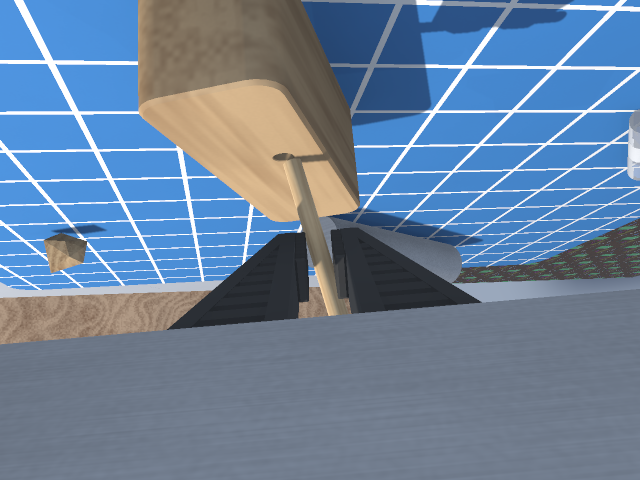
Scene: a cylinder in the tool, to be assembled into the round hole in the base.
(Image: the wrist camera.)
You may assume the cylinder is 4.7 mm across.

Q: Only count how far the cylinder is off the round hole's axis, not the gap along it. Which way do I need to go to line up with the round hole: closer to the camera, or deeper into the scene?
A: Closer to the camera.
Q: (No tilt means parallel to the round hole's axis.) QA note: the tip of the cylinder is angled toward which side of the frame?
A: Left
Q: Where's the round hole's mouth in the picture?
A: [283, 157]
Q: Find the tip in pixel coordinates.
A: [292, 162]
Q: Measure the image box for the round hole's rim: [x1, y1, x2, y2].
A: [273, 153, 293, 161]
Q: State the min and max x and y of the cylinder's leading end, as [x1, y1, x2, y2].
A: [283, 158, 300, 166]
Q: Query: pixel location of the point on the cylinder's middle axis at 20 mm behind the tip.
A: [314, 235]
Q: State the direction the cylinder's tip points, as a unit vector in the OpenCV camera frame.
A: [-0.29, -0.93, 0.23]
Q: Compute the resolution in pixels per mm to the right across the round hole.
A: 4.0
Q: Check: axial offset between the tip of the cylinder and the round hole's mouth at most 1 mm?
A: yes
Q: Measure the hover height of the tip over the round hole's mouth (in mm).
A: 0.6 mm
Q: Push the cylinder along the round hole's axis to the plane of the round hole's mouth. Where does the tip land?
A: [291, 160]
